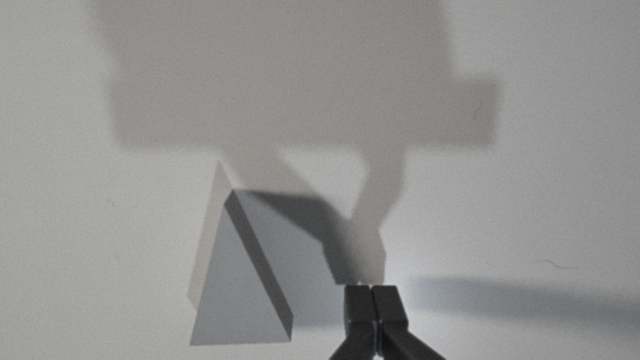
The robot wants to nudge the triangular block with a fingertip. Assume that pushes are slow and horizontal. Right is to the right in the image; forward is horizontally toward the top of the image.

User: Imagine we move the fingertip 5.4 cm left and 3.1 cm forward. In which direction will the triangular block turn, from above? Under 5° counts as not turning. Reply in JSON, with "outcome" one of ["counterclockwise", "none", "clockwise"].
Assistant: {"outcome": "counterclockwise"}

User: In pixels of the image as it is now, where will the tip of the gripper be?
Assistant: (206, 219)

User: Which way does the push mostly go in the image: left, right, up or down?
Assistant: left

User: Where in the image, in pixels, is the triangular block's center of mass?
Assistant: (239, 288)
